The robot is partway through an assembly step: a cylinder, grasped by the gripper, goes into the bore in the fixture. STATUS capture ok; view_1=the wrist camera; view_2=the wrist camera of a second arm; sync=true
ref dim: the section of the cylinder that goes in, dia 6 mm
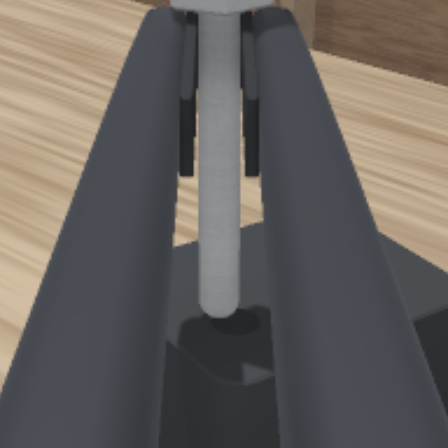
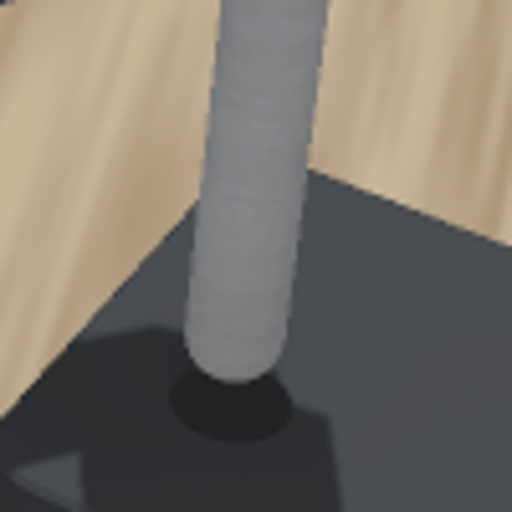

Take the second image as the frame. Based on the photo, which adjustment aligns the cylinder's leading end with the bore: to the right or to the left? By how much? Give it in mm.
0 mm
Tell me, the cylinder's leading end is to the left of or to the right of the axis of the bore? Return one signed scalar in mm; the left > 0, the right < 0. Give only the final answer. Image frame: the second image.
0
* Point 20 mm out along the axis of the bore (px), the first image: (241, 197)
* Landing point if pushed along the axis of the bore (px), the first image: (219, 316)
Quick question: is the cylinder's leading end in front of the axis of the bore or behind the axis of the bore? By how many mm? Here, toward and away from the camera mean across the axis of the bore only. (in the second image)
3 mm behind
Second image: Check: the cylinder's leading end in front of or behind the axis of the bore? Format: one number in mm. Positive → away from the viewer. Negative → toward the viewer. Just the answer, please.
3
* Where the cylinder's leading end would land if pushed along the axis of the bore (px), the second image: (230, 372)
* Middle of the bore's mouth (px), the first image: (235, 321)
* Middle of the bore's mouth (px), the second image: (231, 402)
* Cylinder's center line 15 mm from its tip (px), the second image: (255, 165)
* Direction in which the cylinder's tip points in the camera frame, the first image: [0.00, 0.97, 0.25]
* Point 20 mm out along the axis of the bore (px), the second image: (273, 131)
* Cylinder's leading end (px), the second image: (230, 370)
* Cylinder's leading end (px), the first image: (219, 314)
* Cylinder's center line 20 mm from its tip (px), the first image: (219, 192)
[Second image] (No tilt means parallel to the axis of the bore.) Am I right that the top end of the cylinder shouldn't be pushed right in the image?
No
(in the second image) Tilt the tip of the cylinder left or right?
Left
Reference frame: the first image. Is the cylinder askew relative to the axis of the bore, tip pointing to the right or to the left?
Right
